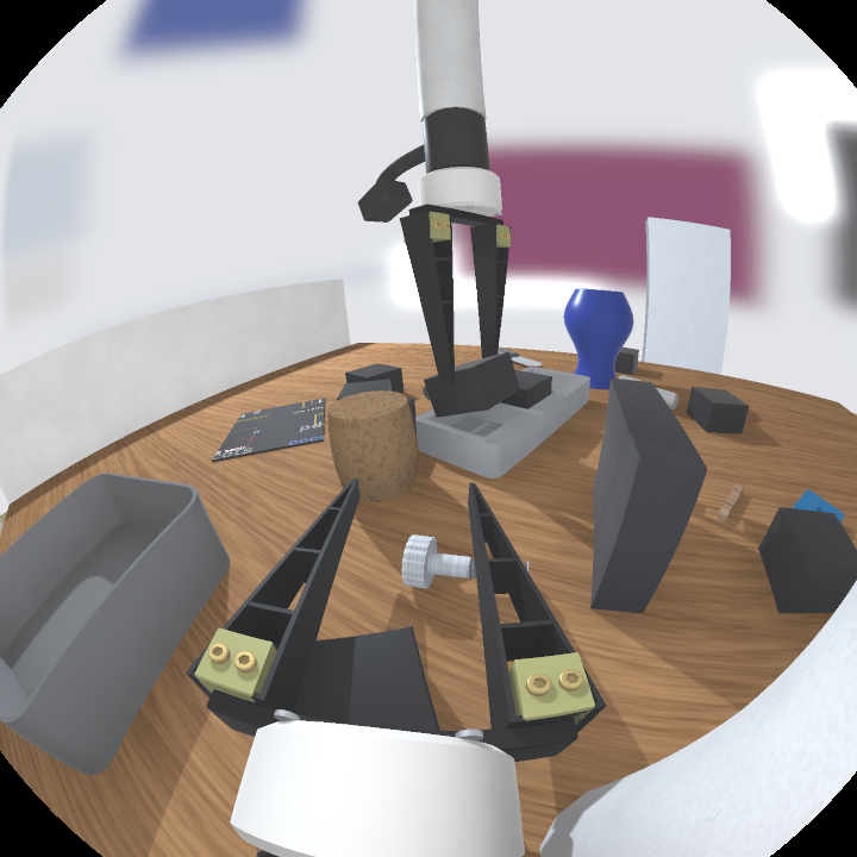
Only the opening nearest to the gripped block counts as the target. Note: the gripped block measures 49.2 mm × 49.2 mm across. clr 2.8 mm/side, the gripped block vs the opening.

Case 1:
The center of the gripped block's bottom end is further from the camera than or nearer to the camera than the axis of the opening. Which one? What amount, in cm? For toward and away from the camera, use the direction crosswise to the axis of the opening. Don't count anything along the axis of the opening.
Hard to tell from this view: somewhere between 0.00 cm and 1.00 cm further. I'd look again from closer, or from another side.
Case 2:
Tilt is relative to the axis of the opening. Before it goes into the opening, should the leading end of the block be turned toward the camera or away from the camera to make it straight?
away
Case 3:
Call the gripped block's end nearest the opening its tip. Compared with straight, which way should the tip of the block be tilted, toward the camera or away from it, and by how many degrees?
Away from the camera, 10°
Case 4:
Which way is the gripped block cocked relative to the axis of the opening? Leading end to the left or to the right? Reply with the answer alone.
right
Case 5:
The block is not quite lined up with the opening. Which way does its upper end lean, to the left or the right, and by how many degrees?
To the left, 16°
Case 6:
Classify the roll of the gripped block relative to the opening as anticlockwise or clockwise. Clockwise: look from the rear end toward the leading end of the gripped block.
anticlockwise
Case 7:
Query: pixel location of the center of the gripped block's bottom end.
[479, 403]
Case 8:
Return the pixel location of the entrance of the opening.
[475, 415]
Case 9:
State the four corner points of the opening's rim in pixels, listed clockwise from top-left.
[425, 418], [469, 398], [524, 411], [484, 437]
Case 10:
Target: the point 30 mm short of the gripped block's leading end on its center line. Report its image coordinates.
[467, 366]
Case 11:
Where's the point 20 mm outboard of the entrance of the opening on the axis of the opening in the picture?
[475, 390]
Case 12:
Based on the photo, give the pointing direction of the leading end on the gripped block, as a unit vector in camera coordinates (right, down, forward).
[0.32, 0.92, 0.21]
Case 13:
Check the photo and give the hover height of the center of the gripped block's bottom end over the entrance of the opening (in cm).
0.81 cm
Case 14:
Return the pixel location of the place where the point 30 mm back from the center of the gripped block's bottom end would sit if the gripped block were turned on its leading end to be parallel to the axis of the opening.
[478, 365]
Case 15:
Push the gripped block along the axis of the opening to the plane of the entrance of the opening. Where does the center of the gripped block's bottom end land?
[479, 413]
